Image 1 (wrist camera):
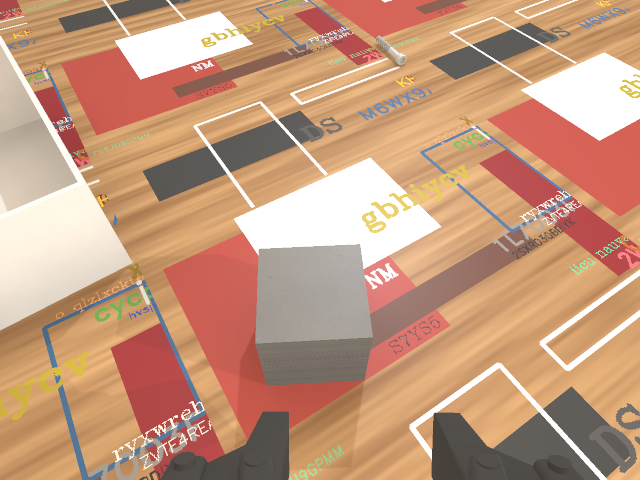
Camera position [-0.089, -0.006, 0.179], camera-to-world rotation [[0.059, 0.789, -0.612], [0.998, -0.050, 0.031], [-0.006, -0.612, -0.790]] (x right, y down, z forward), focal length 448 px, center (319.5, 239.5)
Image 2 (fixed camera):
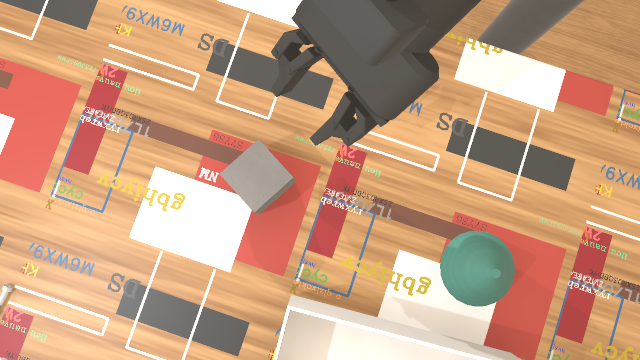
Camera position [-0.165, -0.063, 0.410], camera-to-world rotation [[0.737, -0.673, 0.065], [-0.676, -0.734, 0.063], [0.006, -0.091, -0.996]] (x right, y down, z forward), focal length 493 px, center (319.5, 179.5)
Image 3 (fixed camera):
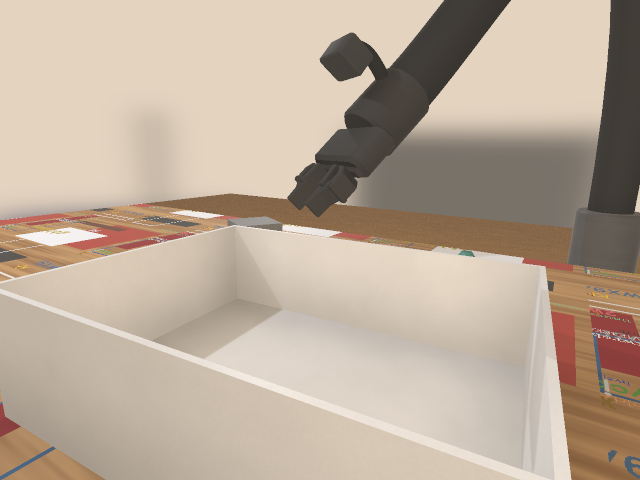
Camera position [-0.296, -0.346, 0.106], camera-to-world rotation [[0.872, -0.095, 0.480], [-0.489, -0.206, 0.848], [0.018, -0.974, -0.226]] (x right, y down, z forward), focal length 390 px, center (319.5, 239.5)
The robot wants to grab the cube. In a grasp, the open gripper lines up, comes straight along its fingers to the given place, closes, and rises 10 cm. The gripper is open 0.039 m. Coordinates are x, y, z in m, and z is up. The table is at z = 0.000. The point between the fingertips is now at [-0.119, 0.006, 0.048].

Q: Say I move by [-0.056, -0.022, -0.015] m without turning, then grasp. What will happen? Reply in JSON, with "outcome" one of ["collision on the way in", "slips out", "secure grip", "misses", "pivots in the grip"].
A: {"outcome": "collision on the way in"}

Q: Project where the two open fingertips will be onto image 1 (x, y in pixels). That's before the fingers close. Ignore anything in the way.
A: [230, 298] and [334, 298]
